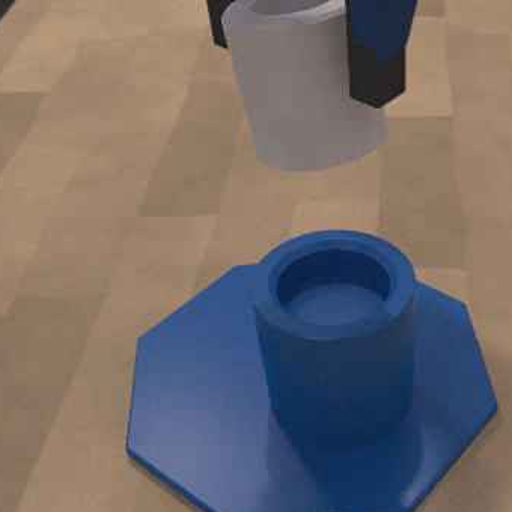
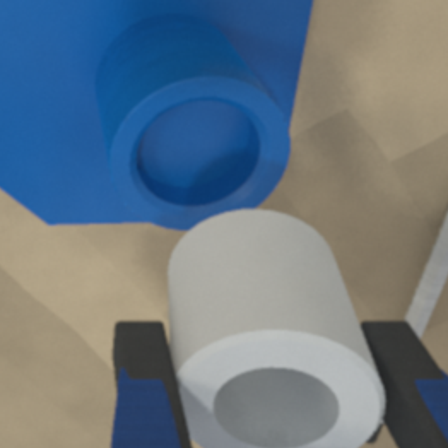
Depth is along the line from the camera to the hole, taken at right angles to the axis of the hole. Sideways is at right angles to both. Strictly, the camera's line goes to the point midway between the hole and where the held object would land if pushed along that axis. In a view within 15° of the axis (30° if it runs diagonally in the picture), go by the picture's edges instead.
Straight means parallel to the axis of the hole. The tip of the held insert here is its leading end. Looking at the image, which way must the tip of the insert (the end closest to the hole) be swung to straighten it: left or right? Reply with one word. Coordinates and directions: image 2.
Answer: left

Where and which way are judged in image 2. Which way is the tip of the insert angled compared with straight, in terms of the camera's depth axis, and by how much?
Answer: Away from the camera, 5°

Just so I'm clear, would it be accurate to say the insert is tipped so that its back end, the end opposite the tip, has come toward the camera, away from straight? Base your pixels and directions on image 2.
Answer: Yes

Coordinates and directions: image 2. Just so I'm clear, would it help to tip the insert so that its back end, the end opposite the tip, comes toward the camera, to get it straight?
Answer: No
